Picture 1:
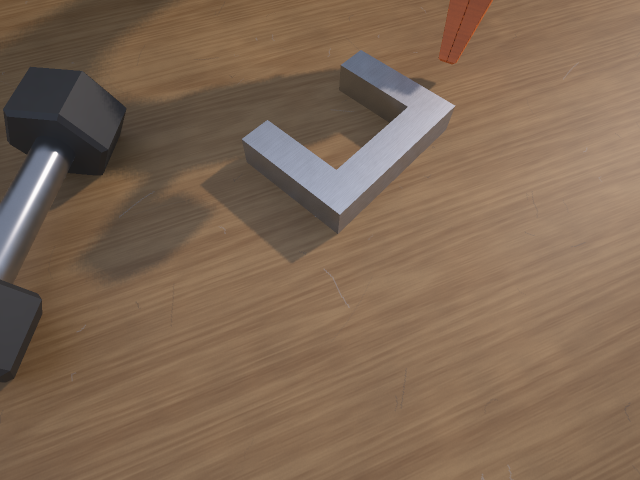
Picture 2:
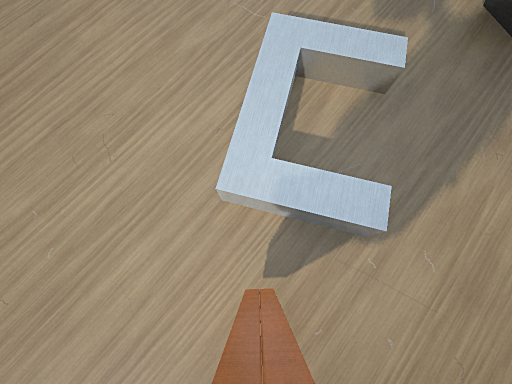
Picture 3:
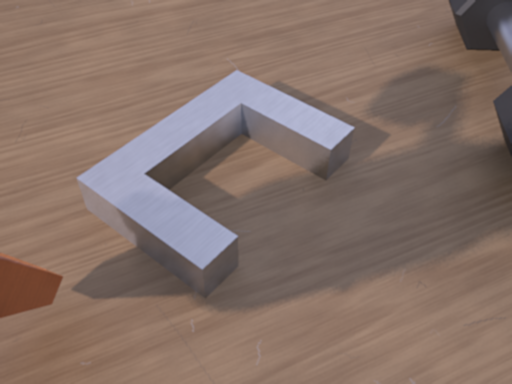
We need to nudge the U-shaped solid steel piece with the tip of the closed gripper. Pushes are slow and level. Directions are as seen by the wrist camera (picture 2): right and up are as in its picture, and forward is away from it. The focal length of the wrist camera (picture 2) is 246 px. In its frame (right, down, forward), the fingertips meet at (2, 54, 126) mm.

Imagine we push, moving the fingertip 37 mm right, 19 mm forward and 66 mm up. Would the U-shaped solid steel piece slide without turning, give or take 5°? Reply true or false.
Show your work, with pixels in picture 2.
The push goes from (259, 298) to (322, 172).
In picture 2, it goes mostly up.
The center of mass is at (300, 114).
The push's line passes right of the center of mass.
Pushing up, right of the center of mass, turns it counterclockwise.
Answer: false
